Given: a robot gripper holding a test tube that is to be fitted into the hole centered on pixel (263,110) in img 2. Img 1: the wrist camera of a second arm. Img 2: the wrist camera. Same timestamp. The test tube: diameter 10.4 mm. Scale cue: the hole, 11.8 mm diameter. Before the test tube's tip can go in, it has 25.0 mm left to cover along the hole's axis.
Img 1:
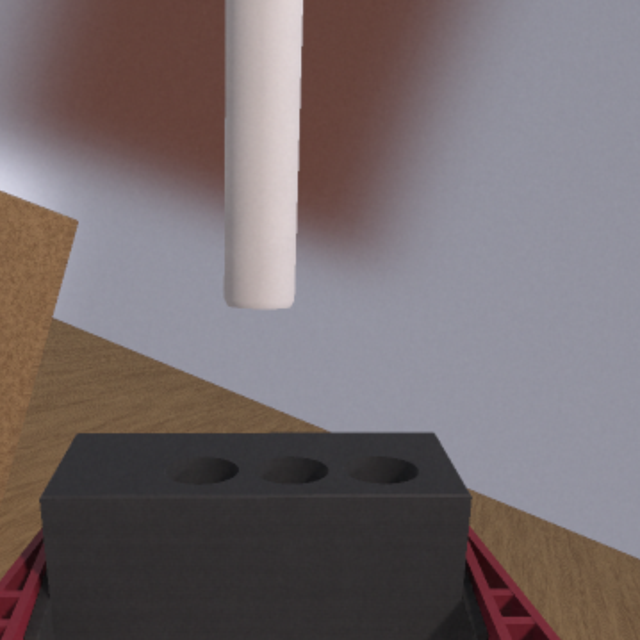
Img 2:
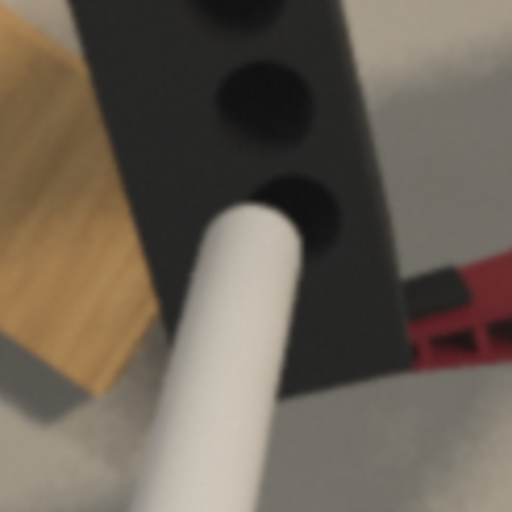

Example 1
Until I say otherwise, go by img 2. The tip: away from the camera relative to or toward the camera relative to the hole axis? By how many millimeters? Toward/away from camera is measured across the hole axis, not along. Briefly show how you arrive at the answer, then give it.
Img 2: tip at (252, 248), hole at (263, 110)
Img 1: tip at (259, 306), hole at (291, 469)
Let g be the gap along the axis, d the offset away from img 2's camera, and s the offset to the right in img 2
s ≈ -1.6 mm
In img 2 it looks 14.0 mm out along the axis: 0.36 g + 0.93 d + 0.01 s = 14.0
In img 1 it looks 24.2 mm out along the axis: 0.93 g + 0.06 d - 0.36 s = 24.2
Solving: g = 25.1 mm, d = 5.4 mm
Final answer: 5.4 mm away
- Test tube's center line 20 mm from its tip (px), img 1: (261, 162)
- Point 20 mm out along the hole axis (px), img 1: (292, 343)
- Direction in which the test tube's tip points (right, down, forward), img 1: [-0.02, 0.96, 0.29]
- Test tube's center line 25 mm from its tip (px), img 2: (226, 359)
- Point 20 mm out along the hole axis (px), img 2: (265, 180)
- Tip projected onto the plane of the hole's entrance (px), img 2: (251, 156)
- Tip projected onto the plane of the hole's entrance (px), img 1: (259, 463)

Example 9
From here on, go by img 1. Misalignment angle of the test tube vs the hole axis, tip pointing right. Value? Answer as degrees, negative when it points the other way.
-1

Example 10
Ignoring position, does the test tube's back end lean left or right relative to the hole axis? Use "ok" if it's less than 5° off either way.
ok
